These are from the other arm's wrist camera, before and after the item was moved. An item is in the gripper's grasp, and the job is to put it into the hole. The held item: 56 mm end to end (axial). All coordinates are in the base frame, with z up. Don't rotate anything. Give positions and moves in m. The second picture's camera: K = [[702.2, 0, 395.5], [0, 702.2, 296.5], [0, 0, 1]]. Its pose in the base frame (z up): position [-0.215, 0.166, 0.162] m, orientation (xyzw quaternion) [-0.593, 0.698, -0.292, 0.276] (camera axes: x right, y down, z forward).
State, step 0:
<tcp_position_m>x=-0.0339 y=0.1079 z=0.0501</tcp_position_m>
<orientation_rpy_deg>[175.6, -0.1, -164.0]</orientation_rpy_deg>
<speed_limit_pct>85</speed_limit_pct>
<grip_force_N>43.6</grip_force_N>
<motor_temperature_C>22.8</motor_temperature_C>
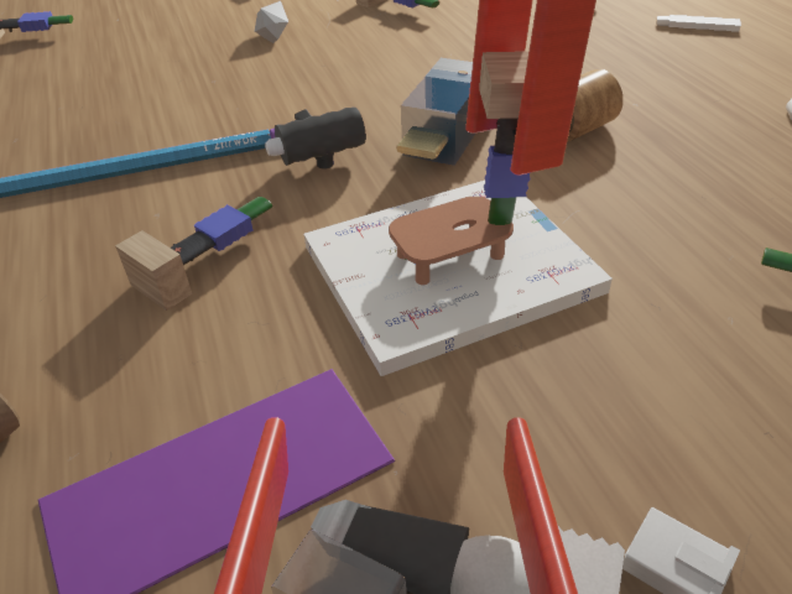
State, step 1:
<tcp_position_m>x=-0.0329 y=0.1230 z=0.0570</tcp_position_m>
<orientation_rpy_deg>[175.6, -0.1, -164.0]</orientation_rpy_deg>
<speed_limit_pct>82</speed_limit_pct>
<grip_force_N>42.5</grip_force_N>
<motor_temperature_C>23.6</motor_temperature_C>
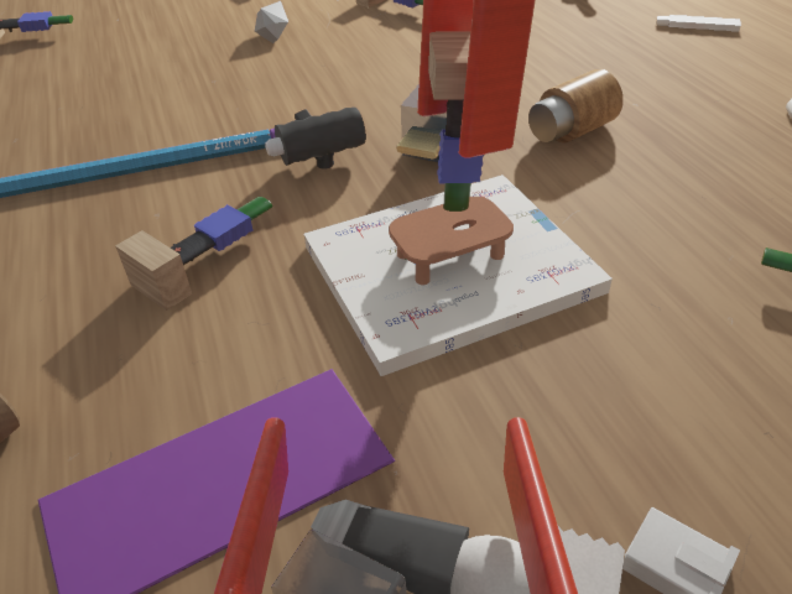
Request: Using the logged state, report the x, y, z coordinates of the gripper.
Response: x=-0.0329 y=0.1230 z=0.0570
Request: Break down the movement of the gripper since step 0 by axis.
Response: x=0.0010 y=0.0151 z=0.0069
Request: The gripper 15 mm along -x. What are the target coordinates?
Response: x=-0.0479 y=0.1230 z=0.0570
